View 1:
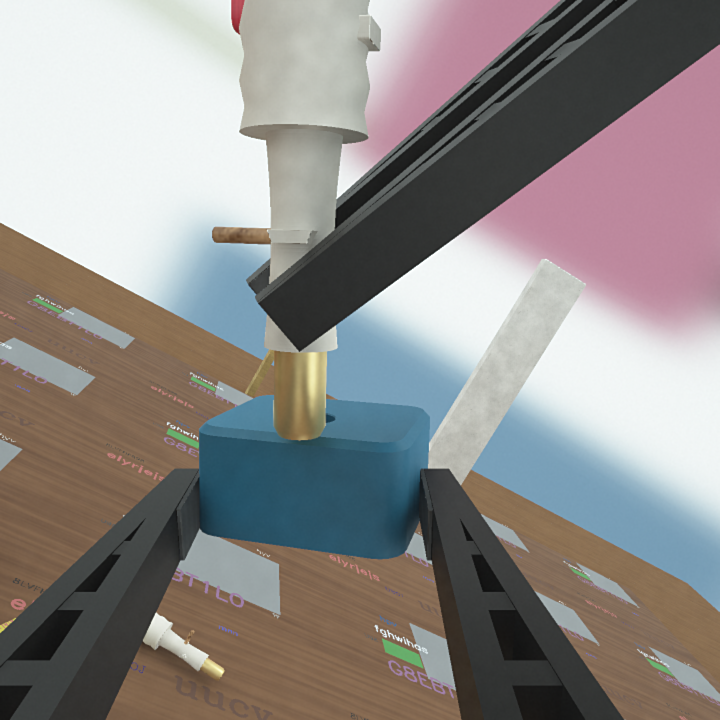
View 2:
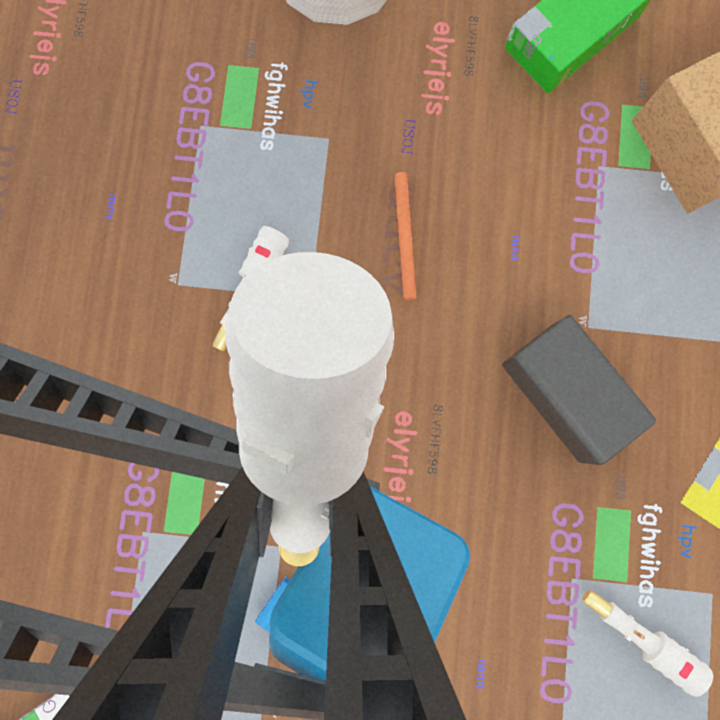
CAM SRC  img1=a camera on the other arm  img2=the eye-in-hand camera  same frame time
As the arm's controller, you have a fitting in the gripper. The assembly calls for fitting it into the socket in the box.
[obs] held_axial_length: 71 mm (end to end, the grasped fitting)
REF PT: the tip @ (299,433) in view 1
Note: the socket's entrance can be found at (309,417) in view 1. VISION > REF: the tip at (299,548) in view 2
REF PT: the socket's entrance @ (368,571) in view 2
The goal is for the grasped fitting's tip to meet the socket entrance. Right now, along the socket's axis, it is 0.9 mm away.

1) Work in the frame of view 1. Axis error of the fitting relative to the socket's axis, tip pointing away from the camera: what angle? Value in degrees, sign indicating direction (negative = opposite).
2
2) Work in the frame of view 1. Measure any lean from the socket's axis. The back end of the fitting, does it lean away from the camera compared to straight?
No
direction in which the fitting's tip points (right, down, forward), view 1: [-0.03, 0.98, 0.18]
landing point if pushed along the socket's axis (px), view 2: (298,549)
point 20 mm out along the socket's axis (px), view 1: (311,298)
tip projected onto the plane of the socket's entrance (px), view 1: (299,439)
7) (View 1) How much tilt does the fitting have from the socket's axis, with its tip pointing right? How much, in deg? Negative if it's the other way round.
0
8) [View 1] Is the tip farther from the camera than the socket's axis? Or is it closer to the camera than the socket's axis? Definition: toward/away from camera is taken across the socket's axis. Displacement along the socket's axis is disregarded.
closer
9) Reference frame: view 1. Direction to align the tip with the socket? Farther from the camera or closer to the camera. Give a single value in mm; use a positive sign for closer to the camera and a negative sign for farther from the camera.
-14
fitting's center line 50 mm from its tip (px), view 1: (305,73)
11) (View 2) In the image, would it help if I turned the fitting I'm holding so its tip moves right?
No
